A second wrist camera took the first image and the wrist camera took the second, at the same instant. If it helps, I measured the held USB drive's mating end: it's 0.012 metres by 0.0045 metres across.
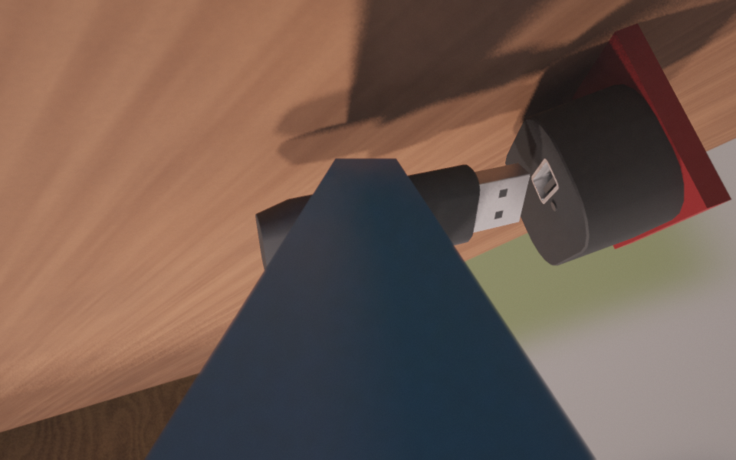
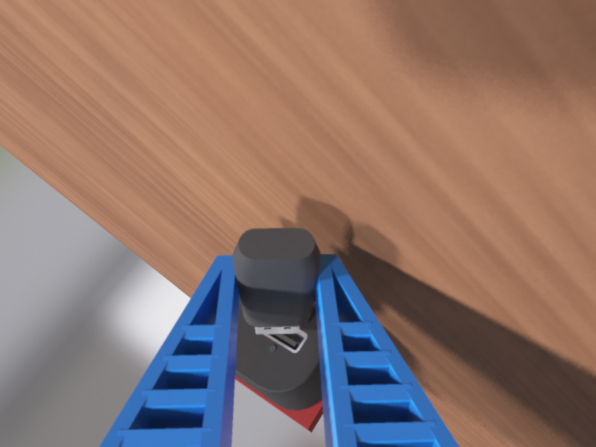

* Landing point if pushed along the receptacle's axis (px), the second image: (283, 333)
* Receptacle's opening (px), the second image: (283, 333)
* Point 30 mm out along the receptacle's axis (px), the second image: (248, 285)
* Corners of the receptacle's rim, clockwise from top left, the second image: (272, 316), (305, 336), (295, 351), (262, 330)
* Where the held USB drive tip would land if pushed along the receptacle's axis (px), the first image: (544, 183)
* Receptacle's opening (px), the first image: (544, 182)
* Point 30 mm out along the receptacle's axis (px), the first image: (407, 233)
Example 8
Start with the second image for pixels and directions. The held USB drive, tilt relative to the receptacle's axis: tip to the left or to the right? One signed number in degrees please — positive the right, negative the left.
-17
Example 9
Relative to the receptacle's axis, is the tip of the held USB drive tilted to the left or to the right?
Left
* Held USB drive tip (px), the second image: (277, 326)
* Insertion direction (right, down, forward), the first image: [0.94, -0.35, -0.02]
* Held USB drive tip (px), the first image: (519, 192)
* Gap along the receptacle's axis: 6 mm
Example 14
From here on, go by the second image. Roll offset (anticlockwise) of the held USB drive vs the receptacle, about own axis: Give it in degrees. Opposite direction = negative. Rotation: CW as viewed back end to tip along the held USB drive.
36
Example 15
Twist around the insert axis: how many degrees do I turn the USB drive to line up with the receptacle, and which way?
36°, clockwise
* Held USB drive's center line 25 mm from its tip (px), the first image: (407, 217)
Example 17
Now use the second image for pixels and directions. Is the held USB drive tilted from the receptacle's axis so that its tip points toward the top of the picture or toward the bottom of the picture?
Up
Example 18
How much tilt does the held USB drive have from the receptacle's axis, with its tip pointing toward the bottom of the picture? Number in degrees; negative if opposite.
-7
